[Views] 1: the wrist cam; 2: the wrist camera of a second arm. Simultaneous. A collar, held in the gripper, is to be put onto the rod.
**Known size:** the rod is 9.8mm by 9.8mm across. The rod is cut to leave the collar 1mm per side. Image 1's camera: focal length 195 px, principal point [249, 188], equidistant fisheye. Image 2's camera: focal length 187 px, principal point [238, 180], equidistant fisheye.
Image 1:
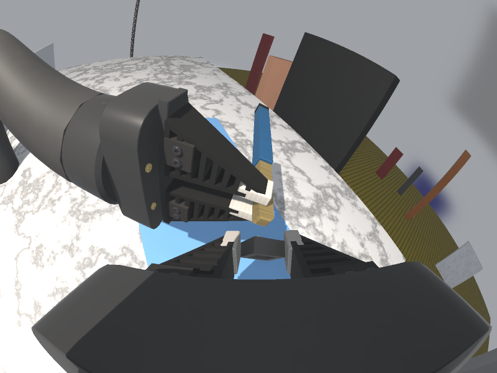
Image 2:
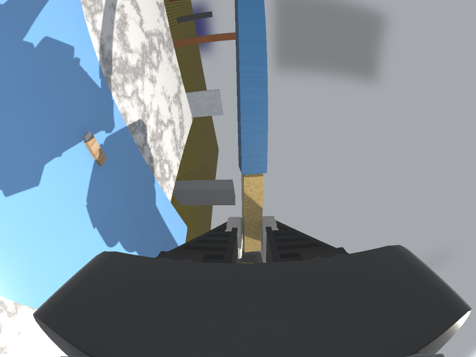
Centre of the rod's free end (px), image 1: [262, 222]
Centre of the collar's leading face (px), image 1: [262, 241]
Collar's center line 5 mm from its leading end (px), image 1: [262, 250]
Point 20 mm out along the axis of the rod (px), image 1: [262, 253]
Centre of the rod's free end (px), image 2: [251, 248]
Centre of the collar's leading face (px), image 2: [249, 260]
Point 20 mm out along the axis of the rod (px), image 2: [250, 268]
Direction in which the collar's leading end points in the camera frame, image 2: [0.21, -0.88, -0.41]
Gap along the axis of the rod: 12.3 mm
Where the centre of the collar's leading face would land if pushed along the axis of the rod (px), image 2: [250, 247]
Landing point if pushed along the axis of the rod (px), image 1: [262, 223]
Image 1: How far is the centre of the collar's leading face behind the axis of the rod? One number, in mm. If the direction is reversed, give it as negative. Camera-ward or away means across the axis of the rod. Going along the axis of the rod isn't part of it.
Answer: +0.7
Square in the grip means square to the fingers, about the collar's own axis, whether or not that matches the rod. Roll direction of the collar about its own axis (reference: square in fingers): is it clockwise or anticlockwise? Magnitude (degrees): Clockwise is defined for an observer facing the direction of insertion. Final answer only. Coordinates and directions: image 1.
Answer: Clockwise, 28°
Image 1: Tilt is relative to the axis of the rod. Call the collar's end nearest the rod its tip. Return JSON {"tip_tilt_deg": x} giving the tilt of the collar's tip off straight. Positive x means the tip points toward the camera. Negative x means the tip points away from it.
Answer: {"tip_tilt_deg": 14}
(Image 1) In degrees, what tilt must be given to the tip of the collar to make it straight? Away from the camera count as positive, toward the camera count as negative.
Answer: +14°
